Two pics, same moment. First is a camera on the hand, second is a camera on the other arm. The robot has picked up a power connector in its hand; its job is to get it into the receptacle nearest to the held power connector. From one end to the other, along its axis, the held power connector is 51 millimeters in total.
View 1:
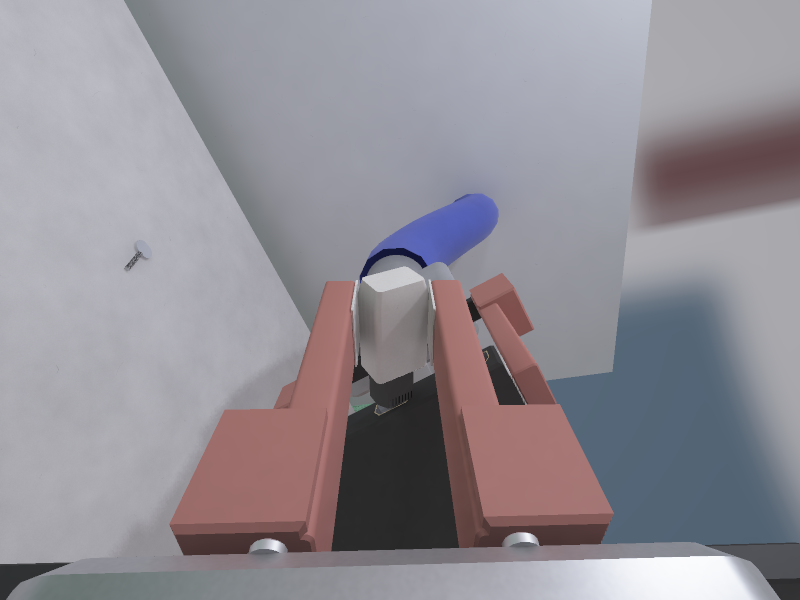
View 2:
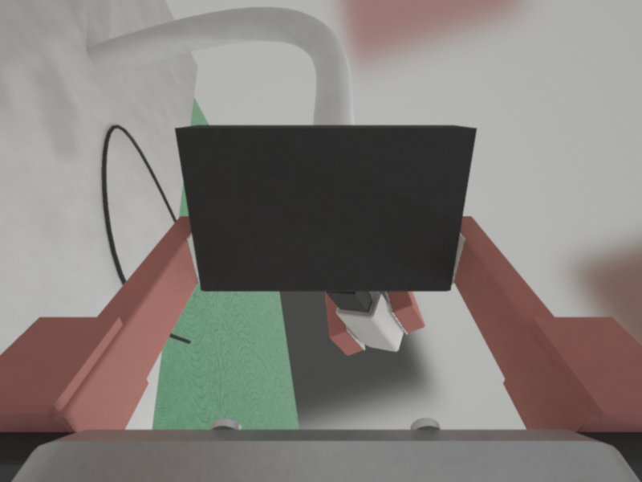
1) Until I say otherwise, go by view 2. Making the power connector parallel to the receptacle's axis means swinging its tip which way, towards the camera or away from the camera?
Away
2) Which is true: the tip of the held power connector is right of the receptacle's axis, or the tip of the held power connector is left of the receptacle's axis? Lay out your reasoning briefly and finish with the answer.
Tip at (343, 284), receptacle at (337, 280)
Gap along the axis ≈ 3.9 mm
Pushed straight in, it lands at (343, 276)
Its miss has a component of 6.0 px right
Scale that way ≈ 2.28 px/mm
Offset = 6.0 / 2.28 = 2.6 mm
Answer: Right
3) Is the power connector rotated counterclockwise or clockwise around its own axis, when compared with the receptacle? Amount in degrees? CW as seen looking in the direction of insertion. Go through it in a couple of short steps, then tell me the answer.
Across its tip, its midline runs from (339, 293) to (347, 275)
Matched to the receptacle, that would run from (344, 292) to (342, 276)
So it's rolled about 31° counterclockwise
Answer: 31° counterclockwise
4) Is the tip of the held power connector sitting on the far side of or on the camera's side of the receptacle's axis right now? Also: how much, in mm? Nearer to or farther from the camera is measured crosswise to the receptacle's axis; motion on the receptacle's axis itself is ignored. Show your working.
Tip at (343, 284), receptacle at (337, 280)
Gap along the axis ≈ 3.9 mm
Pushed straight in, it lands at (343, 276)
Its miss has a component of 4.5 px away from the camera
Scale that way ≈ 1.09 px/mm
Offset = 4.5 / 1.09 = 4.1 mm
Answer: 4.1 mm to the far side
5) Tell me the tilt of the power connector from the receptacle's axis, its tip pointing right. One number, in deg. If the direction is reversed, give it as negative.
-28
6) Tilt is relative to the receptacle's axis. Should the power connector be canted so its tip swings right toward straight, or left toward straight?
Right
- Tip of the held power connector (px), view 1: (394, 395)
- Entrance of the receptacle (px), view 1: (393, 402)
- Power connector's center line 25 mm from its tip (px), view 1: (393, 343)
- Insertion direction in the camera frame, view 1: [0.48, 0.86, 0.17]
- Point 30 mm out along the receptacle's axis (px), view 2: (336, 337)
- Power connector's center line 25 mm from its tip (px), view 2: (366, 313)
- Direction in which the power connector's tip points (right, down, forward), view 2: [-0.48, -0.66, -0.58]
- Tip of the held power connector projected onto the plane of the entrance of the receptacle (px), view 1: (399, 404)
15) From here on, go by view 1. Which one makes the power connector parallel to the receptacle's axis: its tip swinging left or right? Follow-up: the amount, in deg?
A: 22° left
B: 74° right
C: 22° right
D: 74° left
C
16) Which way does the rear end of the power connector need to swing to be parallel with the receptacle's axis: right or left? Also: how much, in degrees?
22° left
